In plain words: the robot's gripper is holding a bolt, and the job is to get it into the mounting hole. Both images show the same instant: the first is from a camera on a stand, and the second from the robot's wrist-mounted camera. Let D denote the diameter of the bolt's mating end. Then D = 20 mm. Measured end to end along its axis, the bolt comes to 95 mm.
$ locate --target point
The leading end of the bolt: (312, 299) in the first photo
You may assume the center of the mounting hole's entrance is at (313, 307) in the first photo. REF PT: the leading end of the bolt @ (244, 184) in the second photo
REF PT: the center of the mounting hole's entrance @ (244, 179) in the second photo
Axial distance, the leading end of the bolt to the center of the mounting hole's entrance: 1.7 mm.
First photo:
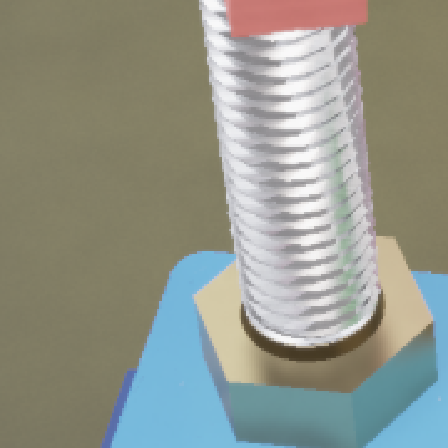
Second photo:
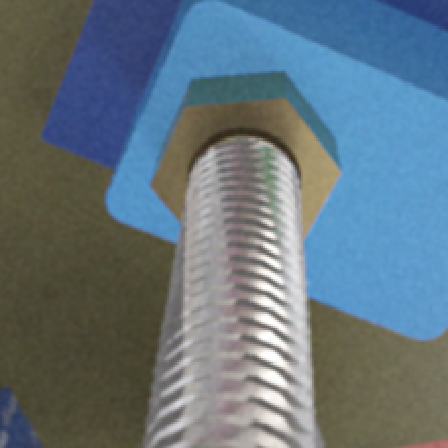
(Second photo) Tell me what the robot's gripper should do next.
It's lined up and straight, so push it straight in.
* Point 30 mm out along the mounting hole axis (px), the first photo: (295, 160)
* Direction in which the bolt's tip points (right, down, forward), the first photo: [-0.03, 0.71, 0.70]
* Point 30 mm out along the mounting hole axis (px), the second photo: (238, 278)
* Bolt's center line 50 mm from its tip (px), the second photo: (232, 383)
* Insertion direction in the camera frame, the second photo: [0.05, -0.36, 0.93]
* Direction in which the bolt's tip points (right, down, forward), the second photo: [0.05, -0.36, 0.93]
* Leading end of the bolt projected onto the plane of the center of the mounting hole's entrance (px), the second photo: (244, 179)
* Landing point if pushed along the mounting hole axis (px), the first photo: (313, 307)
